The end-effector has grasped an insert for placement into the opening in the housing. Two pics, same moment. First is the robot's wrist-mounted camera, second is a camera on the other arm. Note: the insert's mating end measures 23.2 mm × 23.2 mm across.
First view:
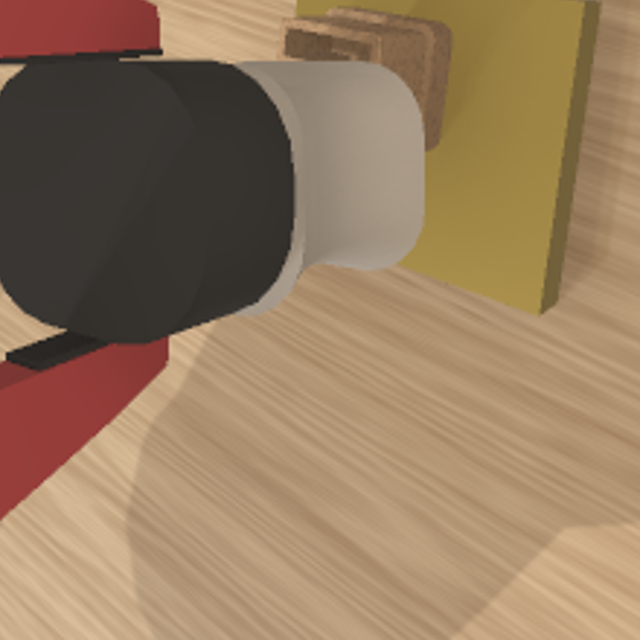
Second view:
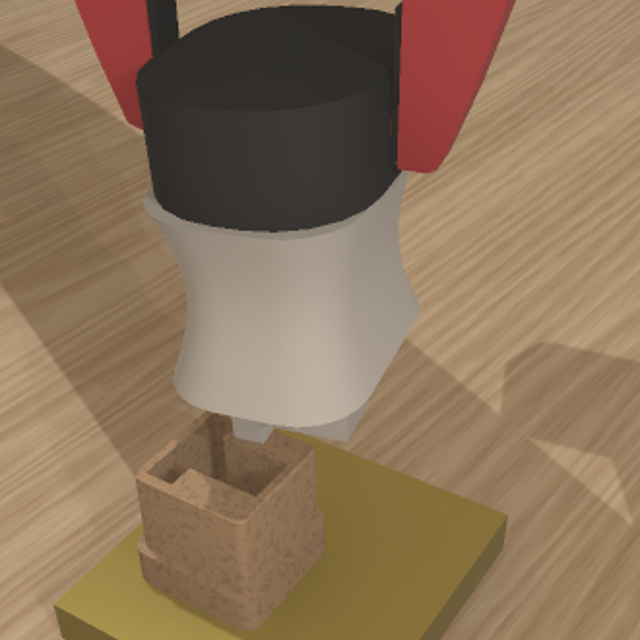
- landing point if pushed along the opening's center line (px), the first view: (371, 147)
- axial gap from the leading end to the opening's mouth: 0.0059 m
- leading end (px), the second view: (306, 418)
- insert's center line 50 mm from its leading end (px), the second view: (291, 200)
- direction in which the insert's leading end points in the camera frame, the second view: [0.06, 0.77, 0.64]
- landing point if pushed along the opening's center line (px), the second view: (307, 439)
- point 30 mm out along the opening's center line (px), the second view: (215, 343)
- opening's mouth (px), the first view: (321, 86)

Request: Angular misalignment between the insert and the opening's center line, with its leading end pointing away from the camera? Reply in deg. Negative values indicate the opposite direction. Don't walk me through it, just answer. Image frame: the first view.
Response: 1
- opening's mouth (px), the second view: (225, 460)

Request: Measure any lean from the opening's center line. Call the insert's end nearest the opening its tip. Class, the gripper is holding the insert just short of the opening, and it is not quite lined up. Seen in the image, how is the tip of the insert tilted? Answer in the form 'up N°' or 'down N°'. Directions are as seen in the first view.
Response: down 3°

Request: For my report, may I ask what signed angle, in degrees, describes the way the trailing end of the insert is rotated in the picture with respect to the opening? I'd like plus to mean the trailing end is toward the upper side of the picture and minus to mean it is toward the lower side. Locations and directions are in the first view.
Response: +3°

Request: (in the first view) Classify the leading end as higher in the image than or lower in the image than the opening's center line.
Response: lower

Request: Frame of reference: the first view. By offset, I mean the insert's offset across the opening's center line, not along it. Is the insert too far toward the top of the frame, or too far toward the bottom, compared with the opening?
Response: Too far toward the bottom
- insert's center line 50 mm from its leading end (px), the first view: (200, 176)

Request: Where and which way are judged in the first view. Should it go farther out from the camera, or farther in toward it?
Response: Farther out from the camera, 10.1 mm.
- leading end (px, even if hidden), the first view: (356, 151)

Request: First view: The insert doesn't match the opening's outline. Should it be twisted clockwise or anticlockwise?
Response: clockwise

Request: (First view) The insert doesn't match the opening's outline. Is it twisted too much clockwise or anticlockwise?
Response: anticlockwise

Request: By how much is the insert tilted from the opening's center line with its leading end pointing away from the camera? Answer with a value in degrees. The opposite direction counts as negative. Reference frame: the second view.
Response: -1
